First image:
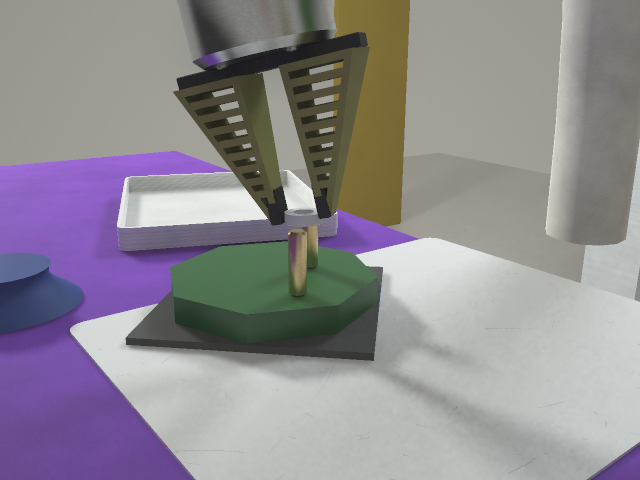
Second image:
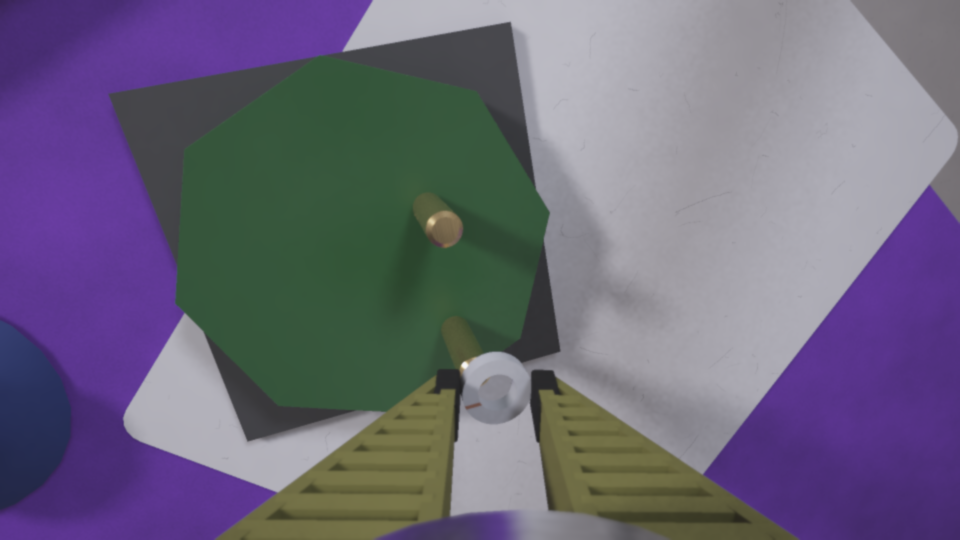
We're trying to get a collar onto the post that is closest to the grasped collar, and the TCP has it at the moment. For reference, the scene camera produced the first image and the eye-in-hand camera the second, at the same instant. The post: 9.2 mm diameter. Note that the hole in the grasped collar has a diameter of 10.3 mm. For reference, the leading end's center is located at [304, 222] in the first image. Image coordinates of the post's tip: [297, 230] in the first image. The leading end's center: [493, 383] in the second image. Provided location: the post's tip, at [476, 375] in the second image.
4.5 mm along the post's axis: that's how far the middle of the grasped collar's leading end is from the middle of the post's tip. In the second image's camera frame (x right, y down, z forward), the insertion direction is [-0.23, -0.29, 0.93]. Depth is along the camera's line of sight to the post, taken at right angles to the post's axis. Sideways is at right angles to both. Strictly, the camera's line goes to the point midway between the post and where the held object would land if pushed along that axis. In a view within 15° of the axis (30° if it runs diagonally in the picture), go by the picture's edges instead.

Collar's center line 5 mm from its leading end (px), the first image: [303, 212]
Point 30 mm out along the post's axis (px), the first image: [296, 168]
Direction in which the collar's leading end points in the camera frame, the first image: [0.02, 0.97, 0.26]
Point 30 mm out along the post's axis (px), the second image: [506, 439]
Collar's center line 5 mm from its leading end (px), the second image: [497, 392]
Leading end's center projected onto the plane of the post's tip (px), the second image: [489, 375]
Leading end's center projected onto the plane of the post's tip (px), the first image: [304, 231]
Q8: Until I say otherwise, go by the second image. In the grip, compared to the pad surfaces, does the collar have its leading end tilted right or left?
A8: Left
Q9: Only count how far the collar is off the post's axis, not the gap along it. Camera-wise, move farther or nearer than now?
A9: Nearer
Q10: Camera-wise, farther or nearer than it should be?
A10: Farther
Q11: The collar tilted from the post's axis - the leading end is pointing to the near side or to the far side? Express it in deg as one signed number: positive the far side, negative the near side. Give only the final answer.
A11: 2
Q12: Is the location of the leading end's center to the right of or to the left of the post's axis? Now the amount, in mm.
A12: Right, 3 mm
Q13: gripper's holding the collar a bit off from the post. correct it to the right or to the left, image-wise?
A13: to the left
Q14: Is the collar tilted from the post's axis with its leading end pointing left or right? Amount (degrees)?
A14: Right, 1 deg
